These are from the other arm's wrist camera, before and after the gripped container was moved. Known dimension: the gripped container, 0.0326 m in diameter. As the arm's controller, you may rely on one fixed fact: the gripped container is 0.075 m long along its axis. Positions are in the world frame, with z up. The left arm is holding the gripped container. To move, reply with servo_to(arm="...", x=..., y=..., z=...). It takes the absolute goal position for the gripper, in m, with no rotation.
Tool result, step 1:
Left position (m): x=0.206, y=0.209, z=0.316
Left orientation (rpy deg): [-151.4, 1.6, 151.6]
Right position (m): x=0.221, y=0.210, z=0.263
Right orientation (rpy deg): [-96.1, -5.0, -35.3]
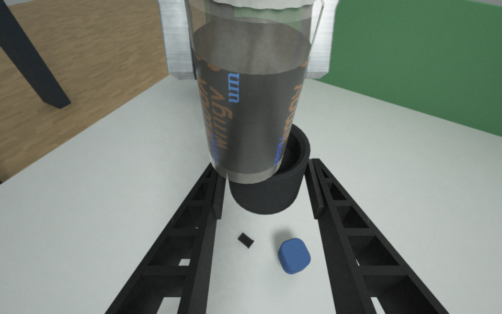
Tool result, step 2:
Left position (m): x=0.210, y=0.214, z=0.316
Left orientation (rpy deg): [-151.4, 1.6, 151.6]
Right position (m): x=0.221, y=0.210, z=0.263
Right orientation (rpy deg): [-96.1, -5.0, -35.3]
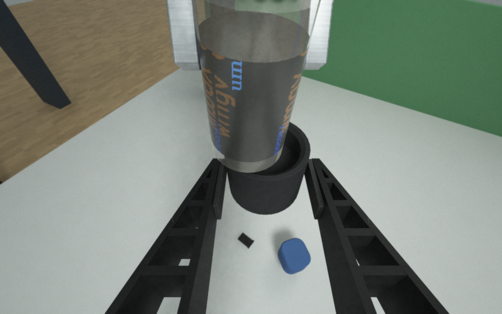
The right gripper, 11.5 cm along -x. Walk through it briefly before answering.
Now at x=0.221, y=0.210, z=0.263
Move by x=-0.115, y=0.000, z=0.000
x: 0.221 - 0.115 = 0.106
y: 0.210 + 0.000 = 0.210
z: 0.263 + 0.000 = 0.263
=> servo_to(arm="right", x=0.106, y=0.210, z=0.263)
